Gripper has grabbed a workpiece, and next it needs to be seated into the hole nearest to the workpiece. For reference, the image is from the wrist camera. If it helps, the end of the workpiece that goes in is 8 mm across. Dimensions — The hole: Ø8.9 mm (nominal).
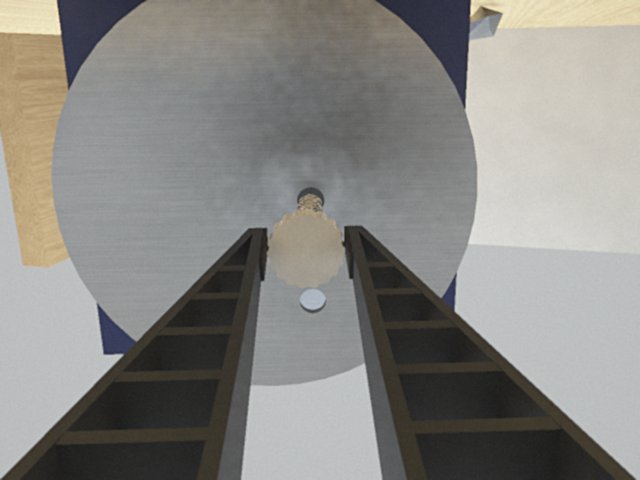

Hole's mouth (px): [310, 200]
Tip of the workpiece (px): [310, 205]
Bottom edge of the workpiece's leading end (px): [310, 217]
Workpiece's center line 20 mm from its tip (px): [308, 222]
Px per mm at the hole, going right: 3.1
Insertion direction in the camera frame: [-0.02, -0.29, 0.96]
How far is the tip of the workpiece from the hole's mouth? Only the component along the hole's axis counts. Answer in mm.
Unclear from nearly end-on: probably 0 to 6 mm. A side view would settle it.
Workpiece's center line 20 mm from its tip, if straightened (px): [310, 222]
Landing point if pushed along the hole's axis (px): [310, 203]
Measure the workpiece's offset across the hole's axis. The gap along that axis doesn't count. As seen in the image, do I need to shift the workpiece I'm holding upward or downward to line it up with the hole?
upward
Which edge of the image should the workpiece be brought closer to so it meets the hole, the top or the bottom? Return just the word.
top
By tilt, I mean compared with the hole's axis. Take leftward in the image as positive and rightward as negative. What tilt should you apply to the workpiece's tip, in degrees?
2°
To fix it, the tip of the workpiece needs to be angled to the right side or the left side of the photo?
It needs to be angled to the left side.
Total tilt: 2°
